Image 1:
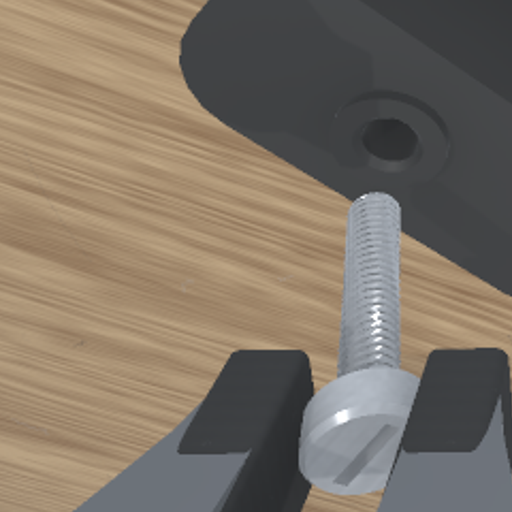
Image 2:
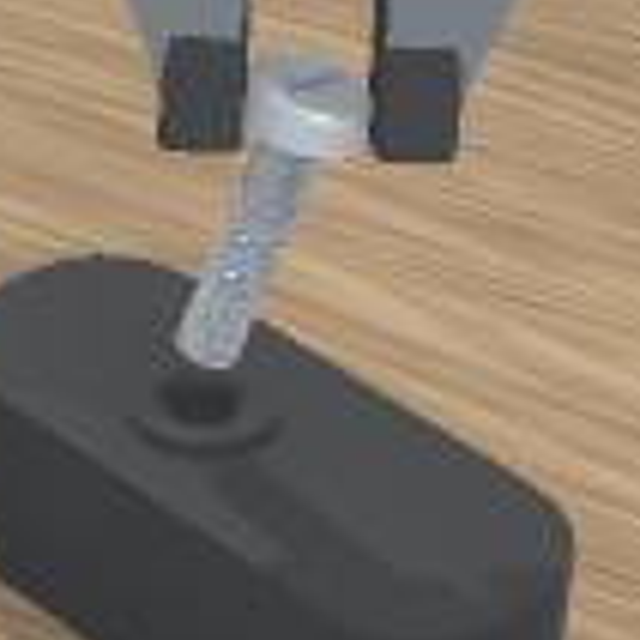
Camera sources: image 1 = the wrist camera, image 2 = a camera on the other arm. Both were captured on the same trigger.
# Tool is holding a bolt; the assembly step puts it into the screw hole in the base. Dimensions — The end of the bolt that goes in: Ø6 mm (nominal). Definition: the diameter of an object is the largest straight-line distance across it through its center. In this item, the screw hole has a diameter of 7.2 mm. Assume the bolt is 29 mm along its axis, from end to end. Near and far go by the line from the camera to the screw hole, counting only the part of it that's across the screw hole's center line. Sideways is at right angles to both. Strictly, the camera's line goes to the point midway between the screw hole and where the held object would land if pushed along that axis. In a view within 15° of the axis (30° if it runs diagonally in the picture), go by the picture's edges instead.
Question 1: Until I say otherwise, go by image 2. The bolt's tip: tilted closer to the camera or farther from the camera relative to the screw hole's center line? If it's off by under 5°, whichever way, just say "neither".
neither

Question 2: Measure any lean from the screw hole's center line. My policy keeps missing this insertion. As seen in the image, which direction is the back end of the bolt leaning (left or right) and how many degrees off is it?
Right, 16 degrees

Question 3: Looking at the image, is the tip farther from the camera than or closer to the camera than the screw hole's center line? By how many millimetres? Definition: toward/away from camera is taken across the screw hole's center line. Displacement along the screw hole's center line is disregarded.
Closer, 2.9 mm

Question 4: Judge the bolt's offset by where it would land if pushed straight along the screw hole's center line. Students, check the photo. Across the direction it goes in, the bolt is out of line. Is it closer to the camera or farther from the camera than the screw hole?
Closer
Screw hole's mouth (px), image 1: (387, 145)
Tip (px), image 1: (373, 210)
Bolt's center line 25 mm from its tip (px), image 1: (367, 408)
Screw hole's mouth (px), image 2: (202, 397)
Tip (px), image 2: (206, 348)
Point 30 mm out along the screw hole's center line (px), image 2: (215, 124)
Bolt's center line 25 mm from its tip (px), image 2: (298, 125)
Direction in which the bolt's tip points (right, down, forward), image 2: [-0.31, 0.77, 0.56]
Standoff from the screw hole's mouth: 7.7 mm
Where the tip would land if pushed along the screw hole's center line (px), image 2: (203, 415)
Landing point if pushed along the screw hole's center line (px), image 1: (392, 162)

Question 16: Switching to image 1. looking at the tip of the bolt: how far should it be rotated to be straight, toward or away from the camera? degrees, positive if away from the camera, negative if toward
-9°

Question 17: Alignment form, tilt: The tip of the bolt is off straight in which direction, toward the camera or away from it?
The tip is off straight by 9° away from the camera.
